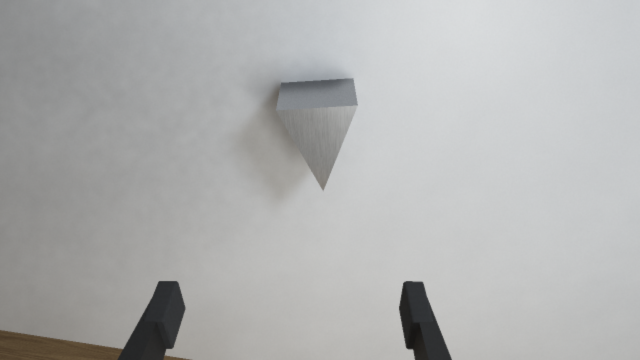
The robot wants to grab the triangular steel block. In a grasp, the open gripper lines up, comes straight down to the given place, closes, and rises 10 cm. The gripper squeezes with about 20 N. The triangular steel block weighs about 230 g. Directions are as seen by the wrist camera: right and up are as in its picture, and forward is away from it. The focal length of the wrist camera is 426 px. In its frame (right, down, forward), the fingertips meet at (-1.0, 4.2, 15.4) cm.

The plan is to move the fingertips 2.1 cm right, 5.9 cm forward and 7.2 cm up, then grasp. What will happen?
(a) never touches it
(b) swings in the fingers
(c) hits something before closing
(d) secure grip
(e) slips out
d

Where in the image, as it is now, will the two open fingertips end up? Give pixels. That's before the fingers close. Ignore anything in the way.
(262, 119) and (420, 119)

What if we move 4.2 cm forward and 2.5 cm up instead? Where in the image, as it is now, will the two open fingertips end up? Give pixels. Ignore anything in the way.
(212, 215) and (383, 215)
